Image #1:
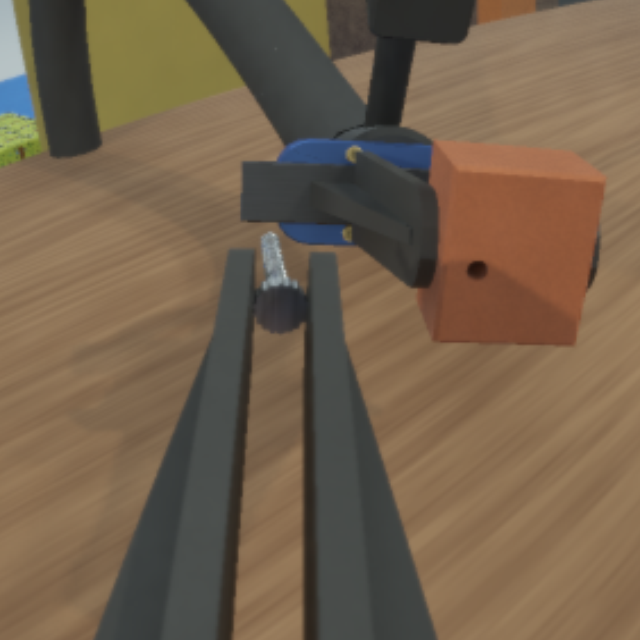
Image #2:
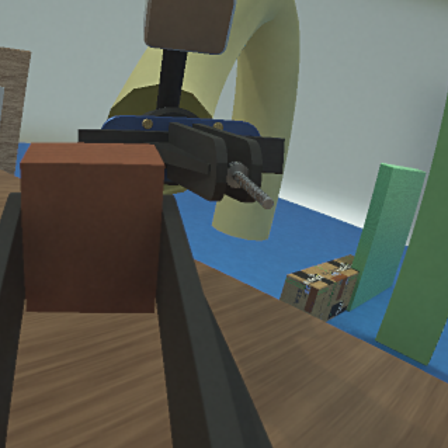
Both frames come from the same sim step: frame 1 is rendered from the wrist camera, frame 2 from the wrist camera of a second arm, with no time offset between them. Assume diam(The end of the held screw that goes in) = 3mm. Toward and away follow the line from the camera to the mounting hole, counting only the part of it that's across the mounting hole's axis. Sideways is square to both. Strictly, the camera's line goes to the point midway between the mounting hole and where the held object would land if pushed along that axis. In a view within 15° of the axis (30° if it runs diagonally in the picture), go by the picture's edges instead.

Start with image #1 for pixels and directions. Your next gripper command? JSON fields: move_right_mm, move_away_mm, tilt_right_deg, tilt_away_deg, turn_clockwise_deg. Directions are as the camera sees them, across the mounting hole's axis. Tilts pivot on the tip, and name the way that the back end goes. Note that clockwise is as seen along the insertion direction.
{"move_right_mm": 30.5, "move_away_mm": 16.4, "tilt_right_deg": -3, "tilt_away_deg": -1, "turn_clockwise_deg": 0}
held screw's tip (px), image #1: (269, 241)
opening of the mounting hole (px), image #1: (477, 270)
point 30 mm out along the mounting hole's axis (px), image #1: (526, 354)
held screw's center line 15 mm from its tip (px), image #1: (275, 276)
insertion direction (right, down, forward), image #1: [-0.04, -0.45, 0.89]
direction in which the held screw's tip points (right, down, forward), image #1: [-0.10, -0.45, 0.89]
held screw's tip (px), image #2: (268, 203)
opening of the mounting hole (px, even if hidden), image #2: (123, 218)
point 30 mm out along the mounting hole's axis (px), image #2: (117, 181)
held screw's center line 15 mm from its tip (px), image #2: (247, 185)
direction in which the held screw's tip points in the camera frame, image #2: [0.07, 0.42, -0.91]
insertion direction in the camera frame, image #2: [0.02, 0.42, -0.91]
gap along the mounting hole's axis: 1 mm
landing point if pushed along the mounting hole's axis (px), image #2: (270, 205)
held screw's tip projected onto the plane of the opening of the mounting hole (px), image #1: (269, 238)
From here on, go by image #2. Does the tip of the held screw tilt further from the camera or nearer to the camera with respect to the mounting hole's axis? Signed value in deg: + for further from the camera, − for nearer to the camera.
2
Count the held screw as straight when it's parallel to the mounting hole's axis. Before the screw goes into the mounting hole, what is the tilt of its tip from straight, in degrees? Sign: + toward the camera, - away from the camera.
-2°
